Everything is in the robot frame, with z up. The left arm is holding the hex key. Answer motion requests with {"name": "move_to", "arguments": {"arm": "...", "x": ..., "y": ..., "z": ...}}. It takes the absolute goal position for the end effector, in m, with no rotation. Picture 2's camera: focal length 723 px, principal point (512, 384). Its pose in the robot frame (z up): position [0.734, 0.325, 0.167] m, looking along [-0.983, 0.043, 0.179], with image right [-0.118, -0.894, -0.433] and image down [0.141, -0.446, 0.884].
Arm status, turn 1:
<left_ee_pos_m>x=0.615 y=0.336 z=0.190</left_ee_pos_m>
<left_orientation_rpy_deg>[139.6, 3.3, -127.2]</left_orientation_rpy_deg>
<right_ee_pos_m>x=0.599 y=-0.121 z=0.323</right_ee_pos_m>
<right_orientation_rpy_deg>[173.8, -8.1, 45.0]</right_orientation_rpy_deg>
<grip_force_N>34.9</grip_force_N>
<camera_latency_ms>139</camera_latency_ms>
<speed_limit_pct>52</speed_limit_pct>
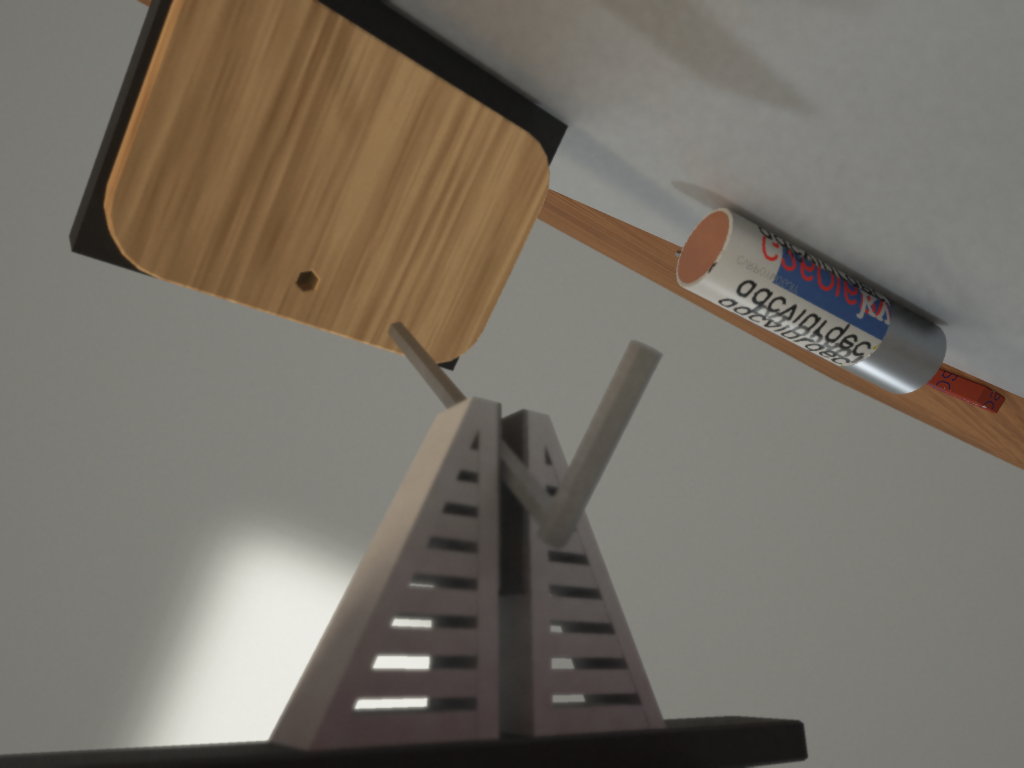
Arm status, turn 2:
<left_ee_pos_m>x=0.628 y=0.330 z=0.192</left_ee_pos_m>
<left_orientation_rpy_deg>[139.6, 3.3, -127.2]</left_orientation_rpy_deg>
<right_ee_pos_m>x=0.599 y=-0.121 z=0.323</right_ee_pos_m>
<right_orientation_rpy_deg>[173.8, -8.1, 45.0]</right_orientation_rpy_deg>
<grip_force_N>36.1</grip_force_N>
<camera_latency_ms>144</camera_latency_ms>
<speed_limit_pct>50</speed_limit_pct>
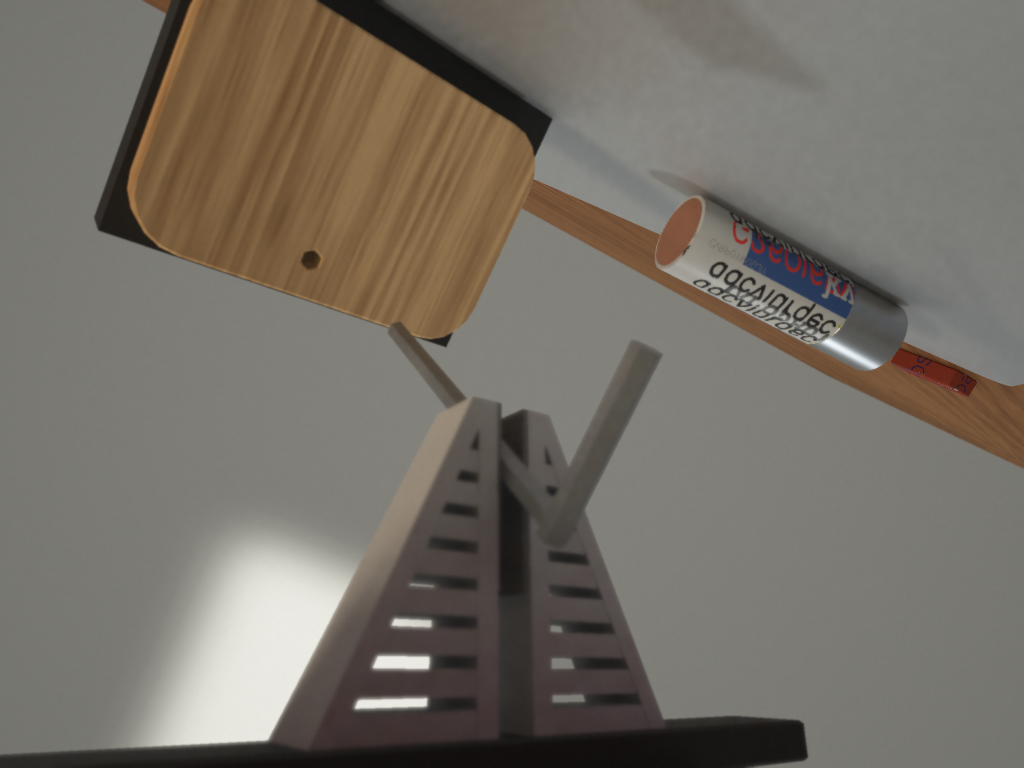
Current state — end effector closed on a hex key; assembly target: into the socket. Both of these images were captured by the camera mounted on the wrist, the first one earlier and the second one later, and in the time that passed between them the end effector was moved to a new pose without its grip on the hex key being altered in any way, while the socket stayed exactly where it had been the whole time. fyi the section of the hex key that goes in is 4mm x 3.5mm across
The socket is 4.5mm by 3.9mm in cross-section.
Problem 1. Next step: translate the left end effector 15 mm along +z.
{"name": "move_to", "arguments": {"arm": "left", "x": 0.628, "y": 0.330, "z": 0.207}}
